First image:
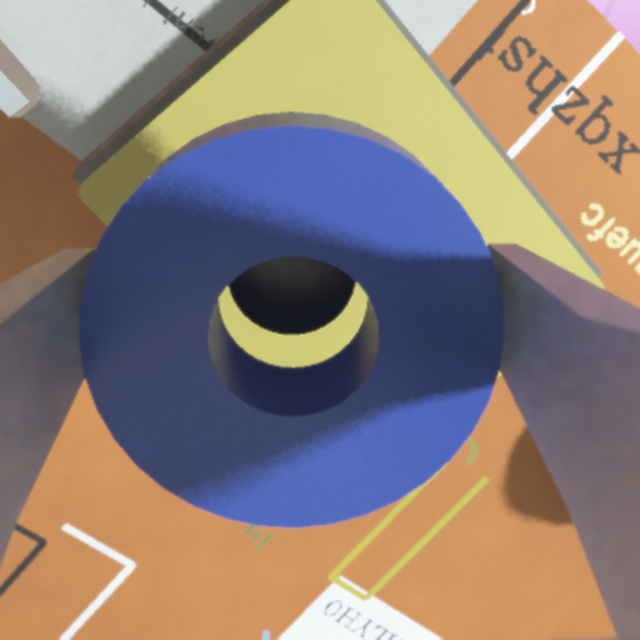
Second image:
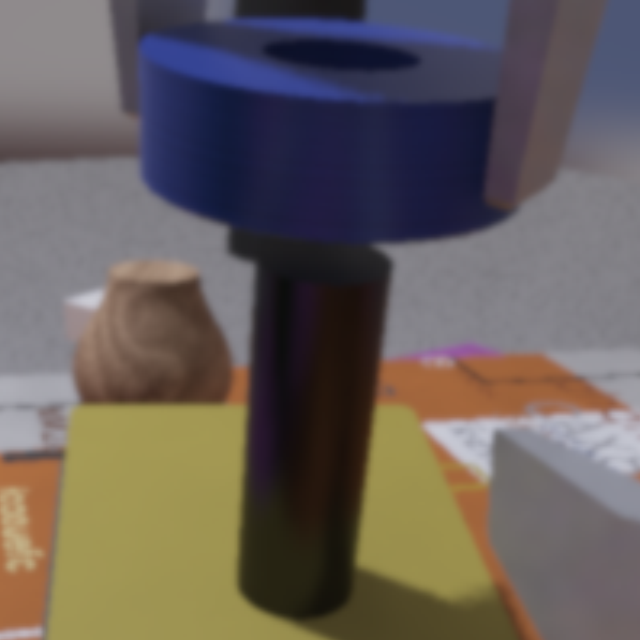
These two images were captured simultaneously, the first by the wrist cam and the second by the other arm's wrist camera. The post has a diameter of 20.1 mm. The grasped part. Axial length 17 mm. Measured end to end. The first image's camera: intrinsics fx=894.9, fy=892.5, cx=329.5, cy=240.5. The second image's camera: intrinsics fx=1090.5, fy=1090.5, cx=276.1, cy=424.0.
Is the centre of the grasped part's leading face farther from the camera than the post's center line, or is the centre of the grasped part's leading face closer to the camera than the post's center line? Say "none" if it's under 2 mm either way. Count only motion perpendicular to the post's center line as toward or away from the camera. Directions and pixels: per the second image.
none
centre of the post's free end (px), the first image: (292, 273)
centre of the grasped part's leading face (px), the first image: (293, 297)
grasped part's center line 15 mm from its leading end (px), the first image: (293, 333)
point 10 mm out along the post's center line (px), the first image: (291, 293)
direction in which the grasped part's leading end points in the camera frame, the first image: [-0.04, -0.24, 0.97]
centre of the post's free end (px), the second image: (324, 258)
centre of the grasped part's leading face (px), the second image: (330, 178)
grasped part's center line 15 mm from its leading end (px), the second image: (340, 67)
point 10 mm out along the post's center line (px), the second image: (330, 191)
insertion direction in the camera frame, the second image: [-0.06, 0.87, 0.49]
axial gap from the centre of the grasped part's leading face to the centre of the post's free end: 11.7 mm
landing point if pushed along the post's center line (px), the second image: (323, 258)
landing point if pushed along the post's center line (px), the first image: (293, 274)
